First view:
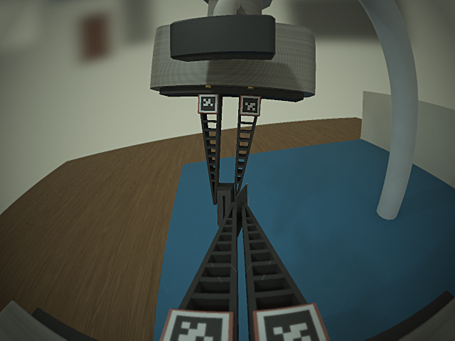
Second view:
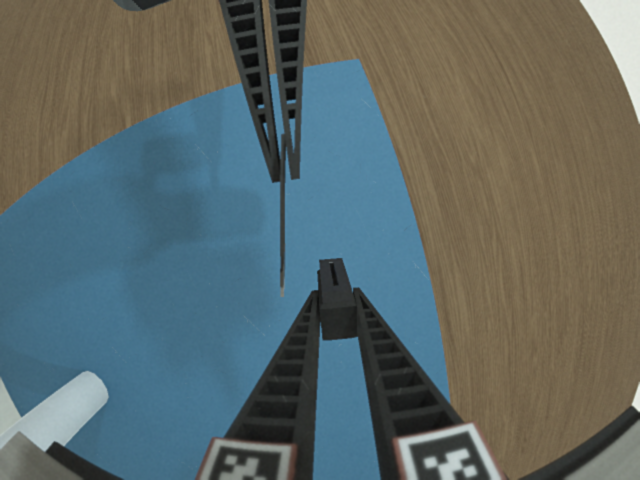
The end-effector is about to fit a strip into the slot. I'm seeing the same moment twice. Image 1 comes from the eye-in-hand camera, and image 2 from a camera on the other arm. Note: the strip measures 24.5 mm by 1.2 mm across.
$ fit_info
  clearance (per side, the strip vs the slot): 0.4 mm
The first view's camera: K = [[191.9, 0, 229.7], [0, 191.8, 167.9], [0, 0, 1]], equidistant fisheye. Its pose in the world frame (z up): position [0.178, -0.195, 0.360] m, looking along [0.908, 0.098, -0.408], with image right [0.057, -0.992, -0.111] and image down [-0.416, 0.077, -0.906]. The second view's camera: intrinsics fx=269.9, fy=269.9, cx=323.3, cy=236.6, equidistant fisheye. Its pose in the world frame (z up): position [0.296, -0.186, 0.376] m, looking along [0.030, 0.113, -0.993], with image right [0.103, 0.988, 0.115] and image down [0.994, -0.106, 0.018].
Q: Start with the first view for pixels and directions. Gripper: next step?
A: Swing the strip's rear end 8° to the right and 5° further from the camera, pivoting on its tip. Roll it 3° clockwise, as seen from its rear end. Move the strip 18 mm to the left and 16 mm further from the camera. Then push it straight in.

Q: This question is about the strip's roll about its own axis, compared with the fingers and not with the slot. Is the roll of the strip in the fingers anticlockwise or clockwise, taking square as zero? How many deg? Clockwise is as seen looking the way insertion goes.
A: clockwise, 1°
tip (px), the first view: (247, 197)
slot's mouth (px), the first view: (224, 209)
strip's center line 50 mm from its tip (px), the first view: (238, 215)
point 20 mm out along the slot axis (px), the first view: (221, 218)
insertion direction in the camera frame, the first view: [0.08, -0.17, 0.98]
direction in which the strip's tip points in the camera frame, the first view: [0.20, -0.06, 0.98]
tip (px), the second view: (283, 279)
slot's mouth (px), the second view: (333, 272)
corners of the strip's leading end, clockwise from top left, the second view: (282, 264), (285, 264), (283, 297), (280, 297)
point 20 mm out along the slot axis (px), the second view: (330, 229)
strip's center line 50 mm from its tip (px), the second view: (283, 147)
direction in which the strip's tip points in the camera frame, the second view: [-0.05, 0.93, 0.38]
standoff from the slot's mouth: 5 mm
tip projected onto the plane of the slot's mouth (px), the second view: (284, 290)
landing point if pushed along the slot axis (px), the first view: (247, 195)

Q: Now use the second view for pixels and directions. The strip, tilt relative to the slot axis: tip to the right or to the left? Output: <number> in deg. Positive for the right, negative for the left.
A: -7

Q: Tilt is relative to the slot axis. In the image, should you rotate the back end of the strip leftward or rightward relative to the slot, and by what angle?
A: Leftward, 7°
